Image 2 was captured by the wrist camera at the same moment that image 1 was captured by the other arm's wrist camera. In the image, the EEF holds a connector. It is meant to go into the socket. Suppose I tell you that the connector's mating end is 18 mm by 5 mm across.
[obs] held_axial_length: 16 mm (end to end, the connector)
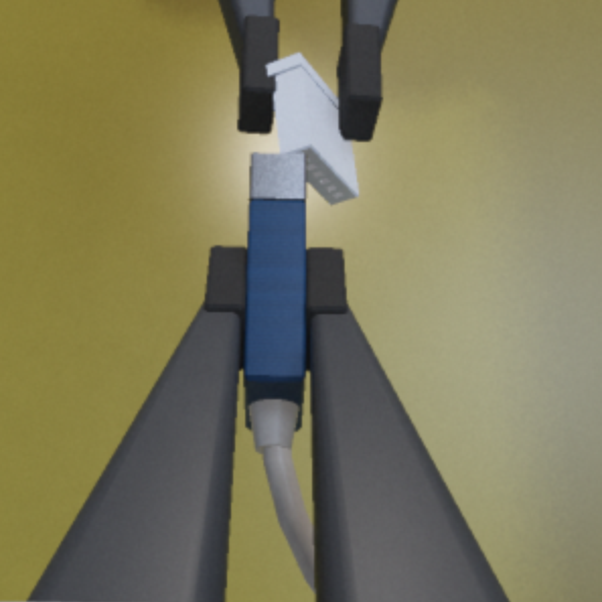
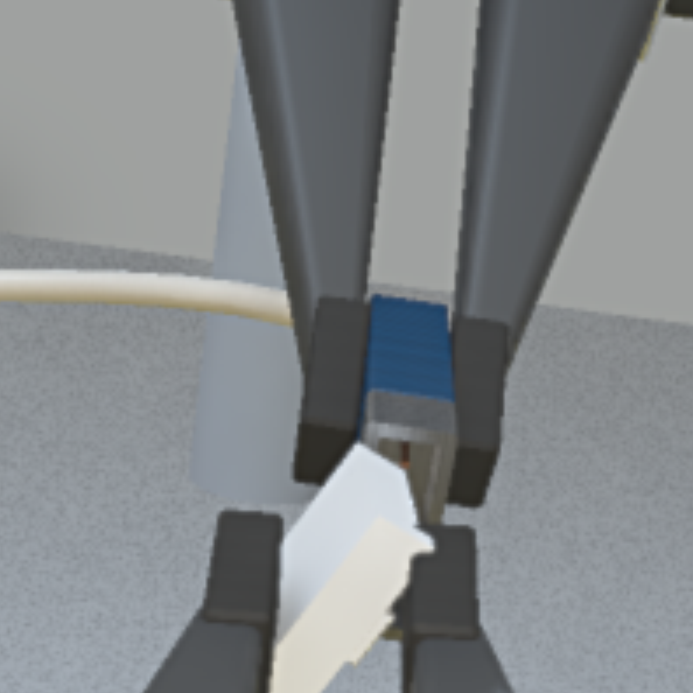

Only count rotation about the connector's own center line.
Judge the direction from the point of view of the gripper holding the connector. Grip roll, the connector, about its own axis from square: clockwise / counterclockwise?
Clockwise

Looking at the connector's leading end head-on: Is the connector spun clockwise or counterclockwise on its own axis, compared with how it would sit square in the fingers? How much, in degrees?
Counterclockwise, 32 deg

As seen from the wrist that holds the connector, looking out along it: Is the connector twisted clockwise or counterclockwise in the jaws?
Clockwise

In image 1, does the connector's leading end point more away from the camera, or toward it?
Toward

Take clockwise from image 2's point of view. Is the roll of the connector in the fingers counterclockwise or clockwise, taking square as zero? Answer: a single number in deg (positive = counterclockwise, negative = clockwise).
-32
